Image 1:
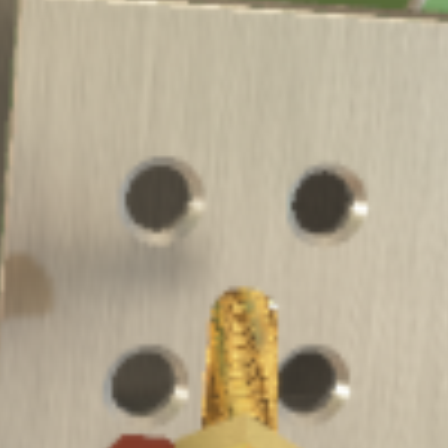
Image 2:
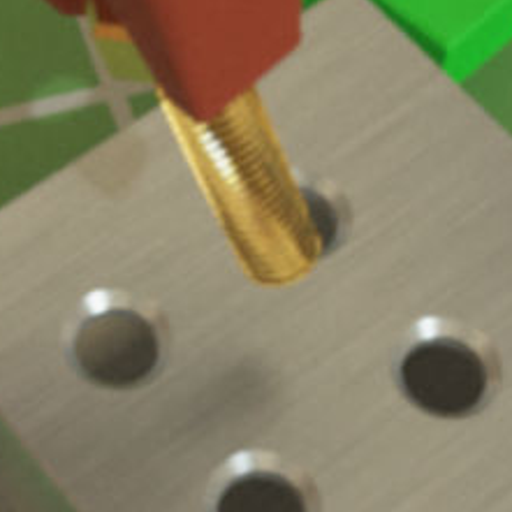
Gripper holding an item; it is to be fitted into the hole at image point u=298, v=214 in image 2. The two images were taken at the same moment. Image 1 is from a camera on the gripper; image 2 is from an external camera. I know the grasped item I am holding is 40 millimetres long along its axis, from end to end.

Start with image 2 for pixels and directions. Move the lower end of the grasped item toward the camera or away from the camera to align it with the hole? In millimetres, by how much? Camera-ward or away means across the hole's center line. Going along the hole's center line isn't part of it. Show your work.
Image 2: tip at (280, 254), hole at (298, 214)
Image 1: tip at (243, 316), hole at (161, 200)
Let g be the gap along the axis, d the offset away from image 2's camera, and s the offset to the right in image 2
s ≈ -0.8 mm
In image 2 it looks -4.0 mm out along the axis: 0.53 g + 0.85 d = -4.0
In image 1 it looks 15.8 mm out along the axis: 0.31 g - 0.91 d + 0.29 s = 15.8
Solving: g = 13.4 mm, d = -13.1 mm
So: Away, 13.1 mm

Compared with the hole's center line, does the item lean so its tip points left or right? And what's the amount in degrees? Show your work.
Tip at (280, 254)
20 mm back along its center line: (223, 126)
If it were straight, that would be at (306, 137)
The difference has a component of 83.9 px left
At about 11.67 px/mm, that's 83.9 / 11.67 = 7.2 mm
Its rear end leans asin(7.2 / 20) = 21° that way, so its tip points right
So: Right, 21°
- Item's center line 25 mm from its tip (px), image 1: (239, 428)
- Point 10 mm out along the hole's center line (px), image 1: (182, 217)
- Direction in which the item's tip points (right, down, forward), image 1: [0.00, -0.31, 0.95]
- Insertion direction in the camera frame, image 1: [-0.31, -0.12, 0.94]
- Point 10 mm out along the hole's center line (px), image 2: (310, 161)
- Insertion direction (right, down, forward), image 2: [-0.02, 0.58, 0.82]
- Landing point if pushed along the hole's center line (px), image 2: (265, 323)
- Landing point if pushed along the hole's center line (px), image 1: (211, 288)

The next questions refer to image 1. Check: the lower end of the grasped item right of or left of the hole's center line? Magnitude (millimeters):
Right, 6.3 mm

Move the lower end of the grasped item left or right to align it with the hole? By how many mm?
Left, 6.3 mm
